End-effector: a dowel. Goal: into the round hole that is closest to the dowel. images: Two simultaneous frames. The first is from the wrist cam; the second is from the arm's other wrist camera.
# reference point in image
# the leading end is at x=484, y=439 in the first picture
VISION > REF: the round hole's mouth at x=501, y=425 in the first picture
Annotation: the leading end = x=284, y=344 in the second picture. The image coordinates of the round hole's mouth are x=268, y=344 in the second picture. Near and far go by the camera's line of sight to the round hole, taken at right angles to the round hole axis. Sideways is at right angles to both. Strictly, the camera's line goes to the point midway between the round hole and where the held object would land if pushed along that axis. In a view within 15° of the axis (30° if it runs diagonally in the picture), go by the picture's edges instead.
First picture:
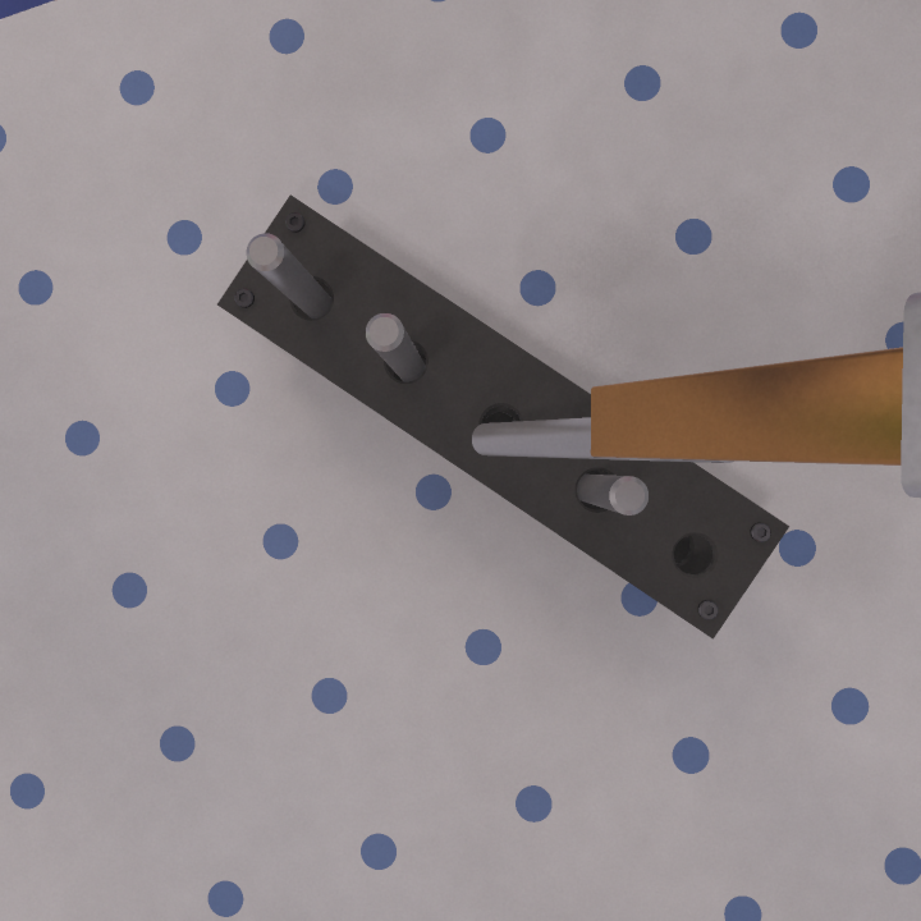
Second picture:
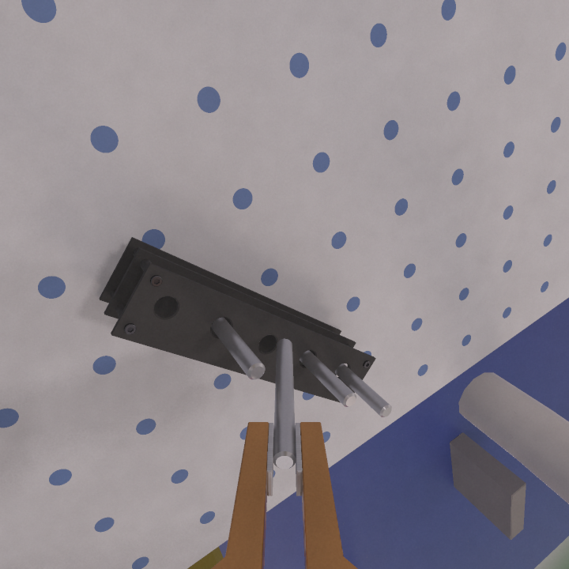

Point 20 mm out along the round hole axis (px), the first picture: x=503, y=420
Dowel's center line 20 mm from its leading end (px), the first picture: x=527, y=438
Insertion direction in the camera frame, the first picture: [0.03, 0.01, 1.00]
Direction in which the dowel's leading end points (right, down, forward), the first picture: [-0.44, -0.02, 0.90]
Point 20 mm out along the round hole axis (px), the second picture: x=286, y=364
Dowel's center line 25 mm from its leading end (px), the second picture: x=284, y=373
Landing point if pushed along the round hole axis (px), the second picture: x=275, y=335
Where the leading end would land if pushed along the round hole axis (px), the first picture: x=484, y=441
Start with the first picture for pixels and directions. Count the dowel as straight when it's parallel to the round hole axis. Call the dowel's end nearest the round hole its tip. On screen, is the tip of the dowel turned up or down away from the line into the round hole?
up
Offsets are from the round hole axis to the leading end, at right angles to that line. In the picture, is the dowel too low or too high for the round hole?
It's too low in the picture.
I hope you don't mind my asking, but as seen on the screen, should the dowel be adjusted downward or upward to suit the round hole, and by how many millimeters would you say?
Upward, 4.0 mm
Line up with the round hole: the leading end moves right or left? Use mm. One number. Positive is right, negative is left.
4.4
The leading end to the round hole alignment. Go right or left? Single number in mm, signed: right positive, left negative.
4.4
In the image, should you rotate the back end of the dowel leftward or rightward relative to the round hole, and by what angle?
Leftward, 28°
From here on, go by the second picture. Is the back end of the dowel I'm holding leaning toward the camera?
Yes.
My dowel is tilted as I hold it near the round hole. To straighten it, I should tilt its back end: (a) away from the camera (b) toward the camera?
a
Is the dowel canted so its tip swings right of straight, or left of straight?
Right
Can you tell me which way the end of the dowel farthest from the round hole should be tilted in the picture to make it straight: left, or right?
Right
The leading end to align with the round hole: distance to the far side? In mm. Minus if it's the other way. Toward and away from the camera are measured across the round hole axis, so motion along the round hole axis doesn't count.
0.7
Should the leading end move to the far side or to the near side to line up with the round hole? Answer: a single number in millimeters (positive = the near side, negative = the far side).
-0.7
